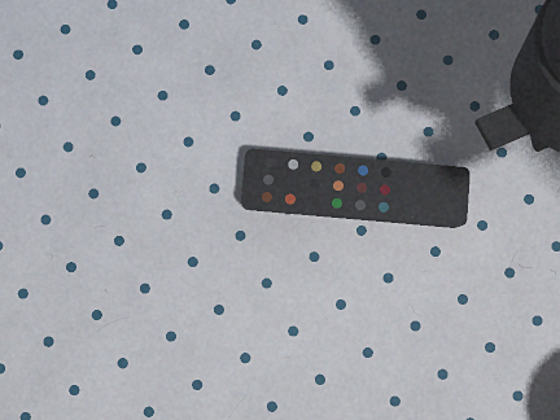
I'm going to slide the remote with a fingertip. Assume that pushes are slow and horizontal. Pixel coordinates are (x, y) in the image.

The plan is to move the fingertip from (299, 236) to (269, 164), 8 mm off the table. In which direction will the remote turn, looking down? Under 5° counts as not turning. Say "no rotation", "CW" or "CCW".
CW
